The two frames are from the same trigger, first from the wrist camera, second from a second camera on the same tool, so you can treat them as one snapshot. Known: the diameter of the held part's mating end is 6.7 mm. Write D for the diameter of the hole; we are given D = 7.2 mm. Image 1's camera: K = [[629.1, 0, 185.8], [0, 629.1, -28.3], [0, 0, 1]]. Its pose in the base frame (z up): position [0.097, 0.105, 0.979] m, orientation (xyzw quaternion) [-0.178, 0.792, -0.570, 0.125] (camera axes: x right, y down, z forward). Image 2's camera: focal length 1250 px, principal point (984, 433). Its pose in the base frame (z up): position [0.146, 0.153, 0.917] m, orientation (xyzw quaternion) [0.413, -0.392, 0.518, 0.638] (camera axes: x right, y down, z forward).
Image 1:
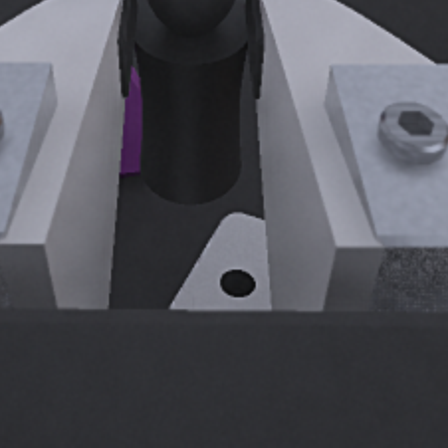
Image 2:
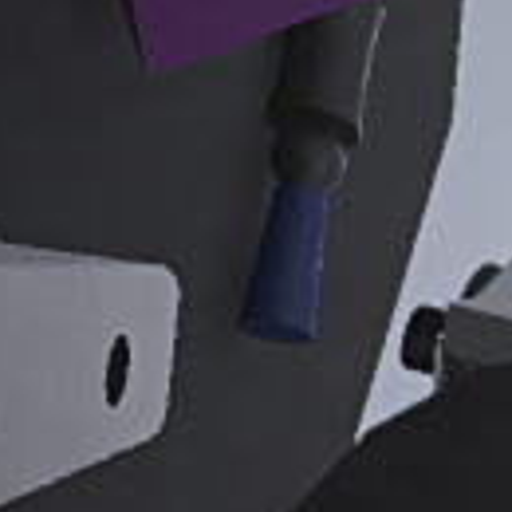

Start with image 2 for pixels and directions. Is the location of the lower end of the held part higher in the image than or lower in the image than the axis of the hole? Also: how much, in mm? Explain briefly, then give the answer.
Tip at (413, 336), hole at (117, 370)
Gap along the axis ≈ 25.8 mm
Pushed straight in, it lands at (104, 294)
Its miss has a component of 74.5 px up in the image
Scale that way ≈ 10.66 px/mm
Offset = 74.5 / 10.66 = 7.0 mm
Answer: 7.0 mm higher

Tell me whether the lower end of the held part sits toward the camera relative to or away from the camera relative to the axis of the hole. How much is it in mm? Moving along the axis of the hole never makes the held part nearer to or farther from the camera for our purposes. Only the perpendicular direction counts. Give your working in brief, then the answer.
Image 2: tip at (413, 336), hole at (117, 370)
Image 1: tip at (190, 181), hole at (237, 283)
Let g be the gap along the axis, d the offset away from image 2's camera, and s the offset downward in image 2
s ≈ -7.0 mm
In image 2 it looks 23.3 mm out along the axis: 0.97 g + 0.24 d + 0.01 s = 23.3
In image 1 it looks 15.9 mm out along the axis: 0.71 g + 0.64 d - 0.29 s = 15.9
Solving: g = 25.8 mm, d = -7.0 mm
Answer: 7.0 mm toward

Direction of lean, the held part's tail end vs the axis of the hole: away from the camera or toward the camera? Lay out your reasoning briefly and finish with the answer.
If it were straight, the held part would be seen about 86° from end-on
It's seen about 73° from end-on
Its tail end leans 86 - 73 = 13° toward the camera, so its tip points away from the camera
Answer: Toward

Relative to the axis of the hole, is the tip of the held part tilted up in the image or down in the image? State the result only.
Up
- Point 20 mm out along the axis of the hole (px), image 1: (240, 199)
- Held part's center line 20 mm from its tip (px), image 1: (190, 101)
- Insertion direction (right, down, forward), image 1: [0.00, 0.95, 0.32]
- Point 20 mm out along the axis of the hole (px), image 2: (347, 398)
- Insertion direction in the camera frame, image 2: [-0.93, -0.12, -0.35]
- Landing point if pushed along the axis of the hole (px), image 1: (189, 293)

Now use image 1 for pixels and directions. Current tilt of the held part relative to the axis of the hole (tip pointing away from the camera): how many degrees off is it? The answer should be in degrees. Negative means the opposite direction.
+15

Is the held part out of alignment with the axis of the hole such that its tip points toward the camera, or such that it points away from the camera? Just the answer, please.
Away
